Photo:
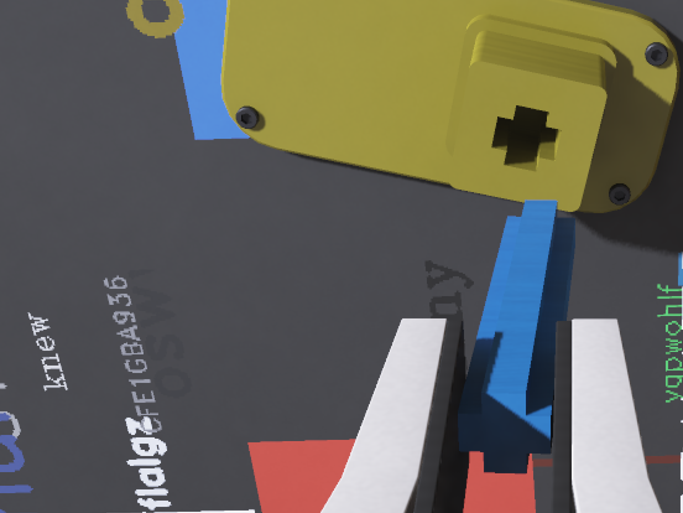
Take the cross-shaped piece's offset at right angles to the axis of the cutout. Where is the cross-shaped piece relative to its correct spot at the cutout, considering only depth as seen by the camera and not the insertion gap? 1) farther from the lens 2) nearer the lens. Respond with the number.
1

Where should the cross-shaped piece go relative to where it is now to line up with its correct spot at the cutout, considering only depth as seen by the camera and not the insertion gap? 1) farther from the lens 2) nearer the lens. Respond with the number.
2

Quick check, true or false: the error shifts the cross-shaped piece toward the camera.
False

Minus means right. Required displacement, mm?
3.3 mm

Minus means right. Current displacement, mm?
-3.3 mm

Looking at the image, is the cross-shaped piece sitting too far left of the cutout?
No

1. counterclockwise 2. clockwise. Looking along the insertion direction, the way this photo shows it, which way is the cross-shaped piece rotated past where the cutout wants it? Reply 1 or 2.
1

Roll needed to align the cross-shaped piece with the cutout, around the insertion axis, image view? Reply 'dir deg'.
cw 12

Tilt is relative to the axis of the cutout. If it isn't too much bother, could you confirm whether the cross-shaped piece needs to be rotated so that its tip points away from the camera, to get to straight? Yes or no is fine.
No

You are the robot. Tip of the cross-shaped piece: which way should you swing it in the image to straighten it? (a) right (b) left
b

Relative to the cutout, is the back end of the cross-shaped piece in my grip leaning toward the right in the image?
No

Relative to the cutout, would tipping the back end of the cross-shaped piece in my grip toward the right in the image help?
Yes
